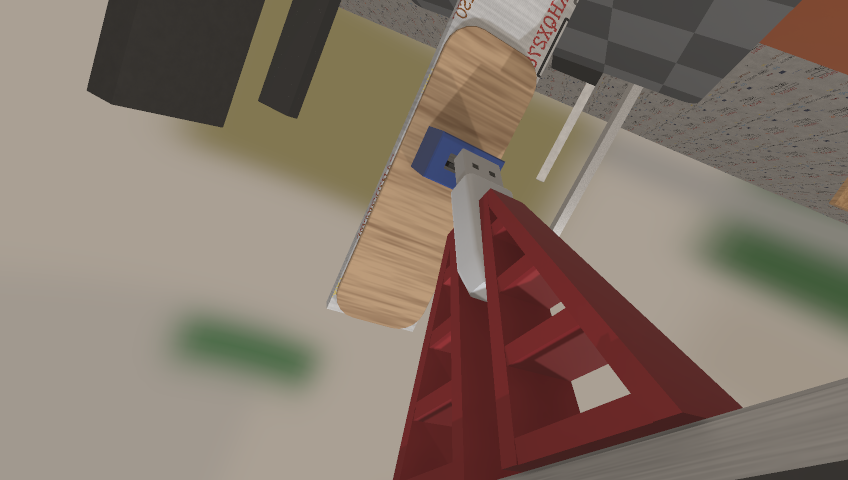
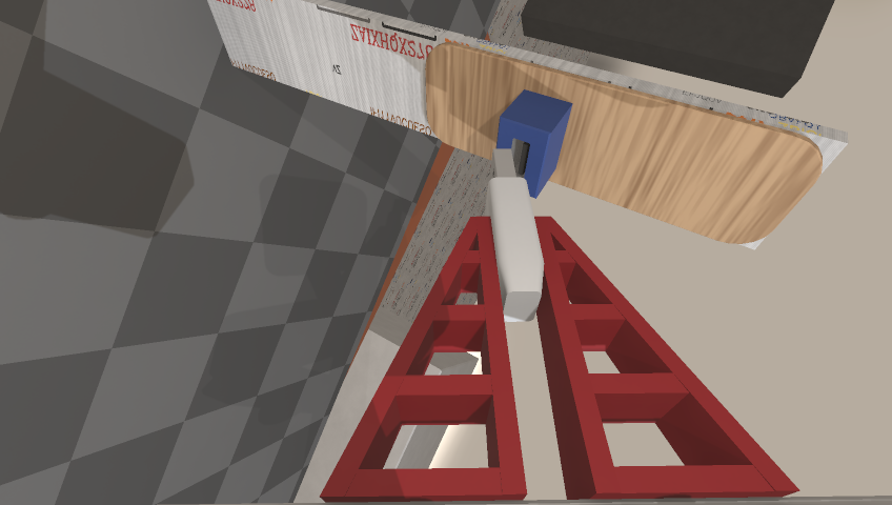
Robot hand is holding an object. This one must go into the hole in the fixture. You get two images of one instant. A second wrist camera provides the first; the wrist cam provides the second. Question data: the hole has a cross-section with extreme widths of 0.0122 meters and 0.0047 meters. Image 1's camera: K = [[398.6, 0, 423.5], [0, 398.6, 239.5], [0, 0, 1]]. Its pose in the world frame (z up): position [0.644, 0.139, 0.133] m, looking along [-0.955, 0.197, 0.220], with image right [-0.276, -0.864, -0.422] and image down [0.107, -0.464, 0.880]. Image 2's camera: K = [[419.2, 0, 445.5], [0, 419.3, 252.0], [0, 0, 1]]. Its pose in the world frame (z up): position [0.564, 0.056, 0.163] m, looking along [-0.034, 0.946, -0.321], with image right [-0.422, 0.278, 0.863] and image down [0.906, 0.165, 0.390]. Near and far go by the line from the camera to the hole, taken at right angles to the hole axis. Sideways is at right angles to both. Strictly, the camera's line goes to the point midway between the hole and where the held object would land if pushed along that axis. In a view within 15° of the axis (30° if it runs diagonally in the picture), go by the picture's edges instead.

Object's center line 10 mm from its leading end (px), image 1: (480, 187)
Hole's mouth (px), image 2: (518, 160)
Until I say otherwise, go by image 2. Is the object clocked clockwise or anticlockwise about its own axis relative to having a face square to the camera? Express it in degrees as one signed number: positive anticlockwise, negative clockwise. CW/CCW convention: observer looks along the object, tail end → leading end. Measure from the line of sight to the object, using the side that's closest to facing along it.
-13.0
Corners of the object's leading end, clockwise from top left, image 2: (492, 148), (511, 148), (505, 186), (488, 186)
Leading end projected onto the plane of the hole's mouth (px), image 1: (469, 159)
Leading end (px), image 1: (476, 162)
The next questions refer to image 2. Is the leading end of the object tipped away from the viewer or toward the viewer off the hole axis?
Away
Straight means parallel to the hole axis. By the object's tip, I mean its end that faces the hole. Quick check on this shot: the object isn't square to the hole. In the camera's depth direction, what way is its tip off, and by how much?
Away from the camera, 14.3°
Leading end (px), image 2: (499, 167)
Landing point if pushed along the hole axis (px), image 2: (507, 157)
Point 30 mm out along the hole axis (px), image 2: (462, 233)
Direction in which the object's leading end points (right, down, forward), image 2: [-0.01, -0.76, 0.65]
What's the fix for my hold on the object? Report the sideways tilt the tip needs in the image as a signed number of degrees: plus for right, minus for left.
27.9°
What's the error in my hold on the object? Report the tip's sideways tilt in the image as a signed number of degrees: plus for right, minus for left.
-27.9°
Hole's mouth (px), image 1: (465, 169)
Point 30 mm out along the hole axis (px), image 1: (514, 195)
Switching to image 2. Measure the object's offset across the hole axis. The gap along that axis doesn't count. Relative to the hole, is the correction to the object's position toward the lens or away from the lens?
Toward the lens
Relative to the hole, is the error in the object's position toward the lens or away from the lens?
Away from the lens
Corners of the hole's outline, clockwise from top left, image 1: (450, 152), (486, 169), (479, 184), (443, 168)
